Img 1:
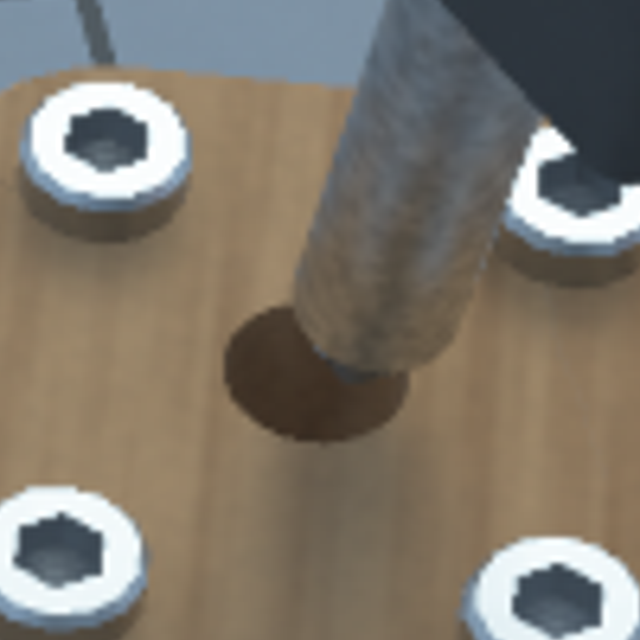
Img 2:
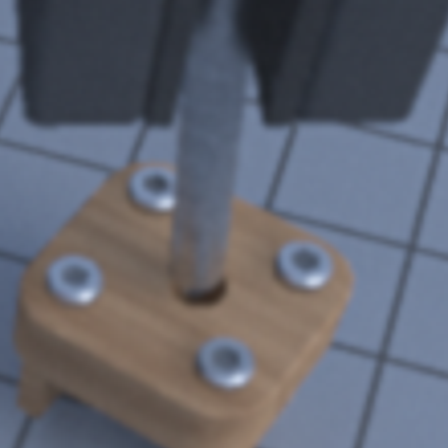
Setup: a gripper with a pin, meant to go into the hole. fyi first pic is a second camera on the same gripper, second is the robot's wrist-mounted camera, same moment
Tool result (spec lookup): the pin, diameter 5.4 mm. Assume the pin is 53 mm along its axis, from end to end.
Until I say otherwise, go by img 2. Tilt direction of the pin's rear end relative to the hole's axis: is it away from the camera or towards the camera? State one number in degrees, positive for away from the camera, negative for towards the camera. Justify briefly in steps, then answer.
Lower end at [193, 290]
30 mm back along its center line: [219, 34]
If it were straight, that would be at [267, 27]
The difference has a component of 14.2 px towards the camera
At about 8.64 px/mm, that's 14.2 / 8.64 = 1.6 mm
Its rear end leans asin(1.6 / 30) = 3° that way, so its lower end points away from the camera
So: -3
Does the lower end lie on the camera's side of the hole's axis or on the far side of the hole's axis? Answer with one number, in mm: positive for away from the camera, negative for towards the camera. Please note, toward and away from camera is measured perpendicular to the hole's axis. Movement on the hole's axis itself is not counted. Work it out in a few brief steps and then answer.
Img 2: lower end at [193, 290], hole at [198, 285]
Img 1: lower end at [352, 367], hole at [316, 371]
Let g be the gap along the axis, d the offset away from img 2's camera, and s the offset to the right in img 2
s ≈ -0.3 mm
In img 2 it looks -0.6 mm out along the axis: 0.69 g + 0.72 d = -0.6
In img 1 it looks 0.3 mm out along the axis: 0.7 g - 0.29 d + 0.66 s = 0.3
Solving: g = 0.3 mm, d = -1.1 mm
So: -1.1
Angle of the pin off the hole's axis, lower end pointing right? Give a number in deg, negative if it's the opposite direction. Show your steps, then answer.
Lower end at [193, 290]
30 mm back along its center line: [219, 34]
If it were straight, that would be at [267, 27]
The difference has a component of 44.3 px left
At about 12.71 px/mm, that's 44.3 / 12.71 = 3.5 mm
Its rear end leans asin(3.5 / 30) = 7° that way, so its lower end points right
So: 7
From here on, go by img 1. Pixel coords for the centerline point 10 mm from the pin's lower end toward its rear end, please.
[431, 151]
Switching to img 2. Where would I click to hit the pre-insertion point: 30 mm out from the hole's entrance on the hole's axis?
[272, 21]
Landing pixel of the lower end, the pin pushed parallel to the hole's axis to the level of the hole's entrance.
[193, 292]
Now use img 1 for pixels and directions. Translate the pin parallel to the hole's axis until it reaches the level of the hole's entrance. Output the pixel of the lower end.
[351, 372]
